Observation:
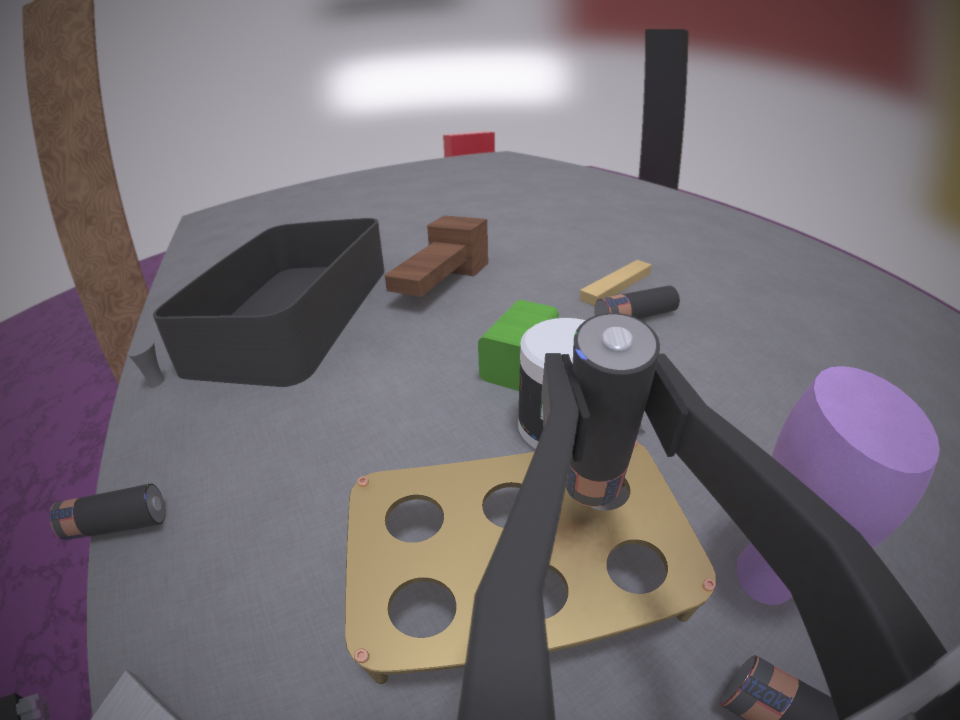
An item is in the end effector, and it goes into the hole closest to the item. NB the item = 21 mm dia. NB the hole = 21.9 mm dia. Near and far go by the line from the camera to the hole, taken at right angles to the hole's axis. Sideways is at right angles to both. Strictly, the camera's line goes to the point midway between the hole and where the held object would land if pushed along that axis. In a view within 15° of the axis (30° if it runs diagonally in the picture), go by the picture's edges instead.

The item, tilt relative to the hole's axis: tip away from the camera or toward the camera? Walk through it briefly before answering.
Tip at (593, 481)
50 mm back along its center line: (609, 394)
If it were straight, that would be at (617, 368)
The difference has a component of 23.2 px toward the camera
At about 2.1 px/mm, that's 23.2 / 2.1 = 11.0 mm
Its back end leans asin(11.0 / 50) = 13° that way, so its tip points away from the camera
=> Away

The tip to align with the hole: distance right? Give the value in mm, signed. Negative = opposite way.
4.1

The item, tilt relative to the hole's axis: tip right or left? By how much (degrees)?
Right, 1 degree

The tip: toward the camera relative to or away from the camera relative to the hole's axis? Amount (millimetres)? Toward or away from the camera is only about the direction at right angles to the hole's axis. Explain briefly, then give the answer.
Tip at (593, 481), hole at (603, 487)
Gap along the axis ≈ 9.8 mm
Pushed straight in, it lands at (589, 497)
Its miss has a component of 12.6 px toward the camera
Scale that way ≈ 2.01 px/mm
Offset = 12.6 / 2.01 = 6.3 mm
=> Toward, 6.3 mm
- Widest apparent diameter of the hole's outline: 55 px
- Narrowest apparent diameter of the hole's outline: 43 px
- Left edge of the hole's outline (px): (575, 481)
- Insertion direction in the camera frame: [0.03, 0.83, 0.56]
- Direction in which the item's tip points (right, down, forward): [0.12, 0.69, 0.71]
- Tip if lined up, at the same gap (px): (607, 471)
